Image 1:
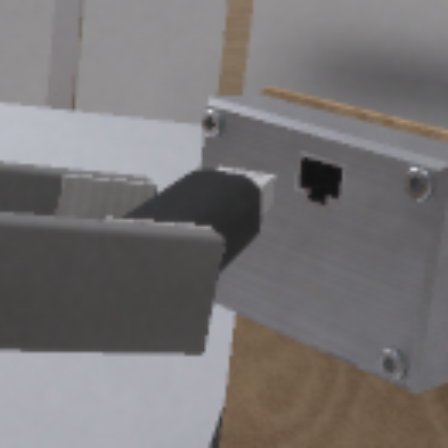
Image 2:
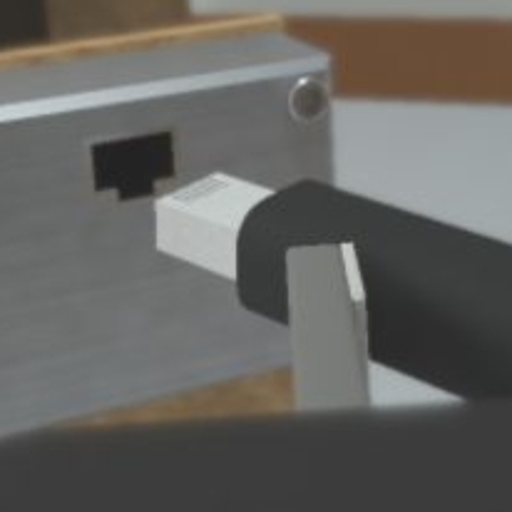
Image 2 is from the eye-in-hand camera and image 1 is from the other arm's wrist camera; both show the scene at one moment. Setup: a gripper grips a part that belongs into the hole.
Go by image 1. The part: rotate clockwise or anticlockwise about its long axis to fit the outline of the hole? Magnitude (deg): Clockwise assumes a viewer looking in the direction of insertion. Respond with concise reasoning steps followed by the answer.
Across its leading end, its midline runs from [221, 181] to [274, 190]
Matched to the hole, that would run from [221, 181] to [274, 190]
So it's rolled about 0°
So: 0 degrees
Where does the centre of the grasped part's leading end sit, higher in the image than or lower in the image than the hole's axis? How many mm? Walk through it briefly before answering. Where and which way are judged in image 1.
Leading end at [247, 185], hole at [320, 177]
Gap along the axis ≈ 22.8 mm
Pushed straight in, it lands at [320, 177]
Its miss has a component of 0.3 px toward the bottom of the picture
Scale that way ≈ 4.47 px/mm
Offset = 0.3 / 4.47 = 0.1 mm
So: lower, 0.1 mm
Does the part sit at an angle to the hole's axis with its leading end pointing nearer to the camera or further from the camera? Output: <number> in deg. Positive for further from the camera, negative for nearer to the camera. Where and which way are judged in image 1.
+24
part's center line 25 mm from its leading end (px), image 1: [203, 221]
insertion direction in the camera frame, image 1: [0.64, -0.05, 0.77]
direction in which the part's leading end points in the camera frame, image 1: [0.24, -0.23, 0.94]
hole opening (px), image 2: [133, 161]
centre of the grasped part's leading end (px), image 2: [186, 209]
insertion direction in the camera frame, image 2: [-0.40, -0.23, 0.89]
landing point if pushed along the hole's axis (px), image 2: [133, 161]
